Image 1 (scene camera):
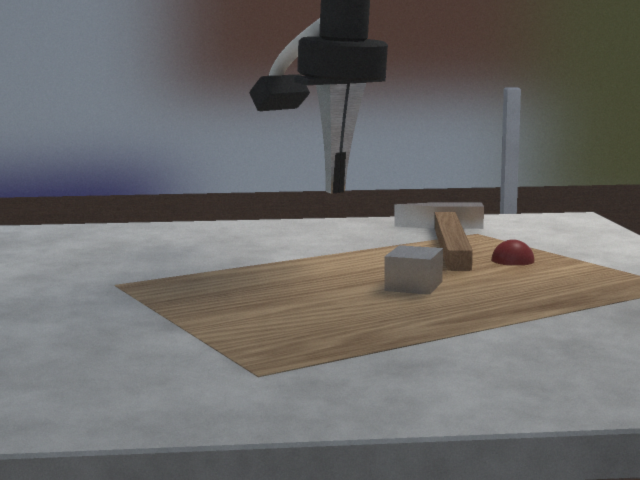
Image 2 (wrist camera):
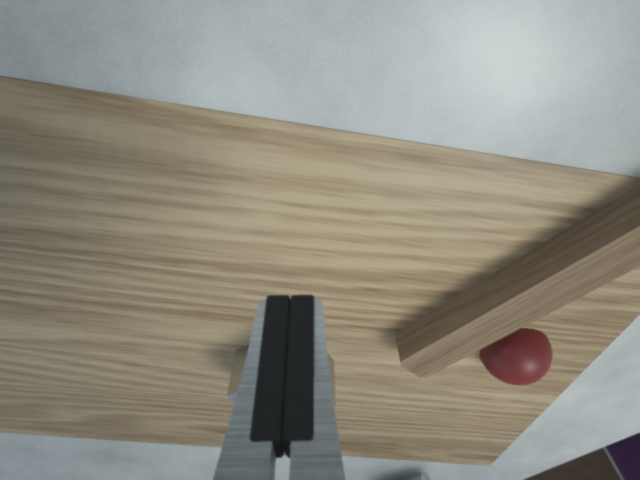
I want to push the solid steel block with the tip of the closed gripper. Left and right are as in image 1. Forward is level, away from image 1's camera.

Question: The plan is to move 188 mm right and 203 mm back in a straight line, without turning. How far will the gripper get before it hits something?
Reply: All the way
